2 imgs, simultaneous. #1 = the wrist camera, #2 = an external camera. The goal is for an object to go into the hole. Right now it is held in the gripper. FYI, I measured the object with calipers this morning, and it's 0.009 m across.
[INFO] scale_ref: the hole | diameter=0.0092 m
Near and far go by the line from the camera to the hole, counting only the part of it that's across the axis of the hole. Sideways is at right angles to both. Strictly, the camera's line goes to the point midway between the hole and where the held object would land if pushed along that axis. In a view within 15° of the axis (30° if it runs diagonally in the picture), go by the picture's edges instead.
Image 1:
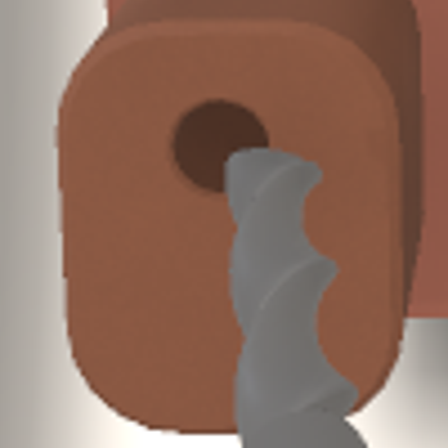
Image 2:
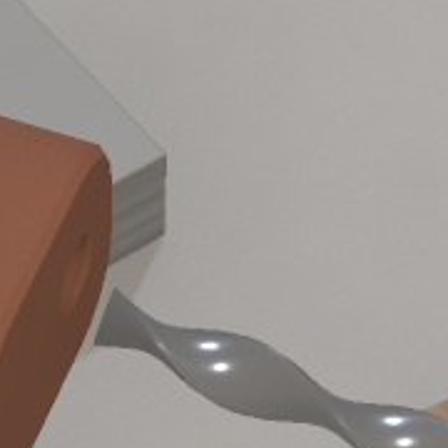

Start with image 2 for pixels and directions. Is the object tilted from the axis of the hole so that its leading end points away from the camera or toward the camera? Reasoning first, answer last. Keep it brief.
If it were straight, the object would be seen about 78° from end-on
It's seen about 86° from end-on
Its tail end leans 86 - 78 = 8° away from the camera, so its leading end points toward the camera
Answer: toward
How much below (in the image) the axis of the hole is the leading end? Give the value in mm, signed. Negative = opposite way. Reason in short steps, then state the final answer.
Leading end at x=104, y=316, hole at x=76, y=273
Gap along the axis ≈ 3.7 mm
Pushed straight in, it lands at x=74, y=307
Its miss has a component of 32.9 px down in the image
Scale that way ≈ 8.53 px/mm
Offset = 32.9 / 8.53 = 3.9 mm
Answer: +3.9
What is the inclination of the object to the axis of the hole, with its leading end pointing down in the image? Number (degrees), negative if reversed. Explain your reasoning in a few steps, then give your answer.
Leading end at x=104, y=316
30 mm back along its center line: x=342, y=417
If it were straight, that would be at x=348, y=392
The difference has a component of 25.6 px down in the image
At about 8.67 px/mm, that's 25.6 / 8.67 = 3.0 mm
Its tail end leans asin(3.0 / 30) = 6° that way, so its leading end points up in the image
Answer: -6
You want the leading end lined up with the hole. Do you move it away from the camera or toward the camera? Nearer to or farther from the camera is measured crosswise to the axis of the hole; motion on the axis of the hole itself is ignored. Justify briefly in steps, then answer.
Image 2: leading end at x=104, y=316, hole at x=76, y=273
Image 1: leading end at x=273, y=170, hole at x=220, y=149
Let g be the gap along the axis, d the offset away from image 2's camera, and s the offset downward in image 2
s ≈ 3.9 mm
In image 2 it looks 4.6 mm out along the axis: 0.97 g + 0.23 d = 4.6
In image 1 it looks -0.2 mm out along the axis: 0.38 g - 0.81 d + 0.45 s = -0.2
Solving: g = 3.8 mm, d = 4.2 mm
Answer: toward
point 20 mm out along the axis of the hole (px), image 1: x=181, y=231
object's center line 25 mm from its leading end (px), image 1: x=284, y=277
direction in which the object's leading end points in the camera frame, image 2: [-0.91, -0.38, 0.16]
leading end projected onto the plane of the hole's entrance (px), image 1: x=279, y=156
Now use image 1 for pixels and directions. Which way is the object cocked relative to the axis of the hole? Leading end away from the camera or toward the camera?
away
